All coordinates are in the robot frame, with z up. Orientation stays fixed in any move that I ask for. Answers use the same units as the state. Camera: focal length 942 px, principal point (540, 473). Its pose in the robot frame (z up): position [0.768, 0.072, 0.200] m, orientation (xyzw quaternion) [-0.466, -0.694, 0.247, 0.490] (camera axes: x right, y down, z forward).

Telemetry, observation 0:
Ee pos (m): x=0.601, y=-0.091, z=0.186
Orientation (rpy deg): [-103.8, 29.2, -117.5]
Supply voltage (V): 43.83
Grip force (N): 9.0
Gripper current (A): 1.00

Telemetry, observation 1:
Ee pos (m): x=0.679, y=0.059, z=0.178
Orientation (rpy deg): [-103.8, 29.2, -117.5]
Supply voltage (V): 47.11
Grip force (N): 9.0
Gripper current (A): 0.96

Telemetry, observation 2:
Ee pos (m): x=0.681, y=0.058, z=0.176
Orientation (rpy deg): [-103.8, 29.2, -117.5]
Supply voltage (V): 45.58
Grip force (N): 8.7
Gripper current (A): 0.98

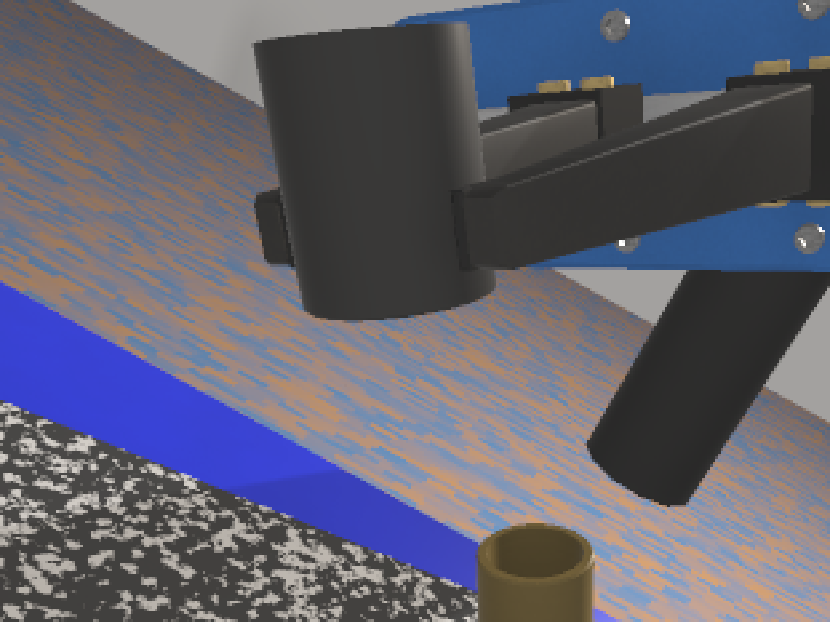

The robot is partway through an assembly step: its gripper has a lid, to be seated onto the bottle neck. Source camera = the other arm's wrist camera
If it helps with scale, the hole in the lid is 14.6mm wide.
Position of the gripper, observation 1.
x=0.679, y=0.059, z=0.178
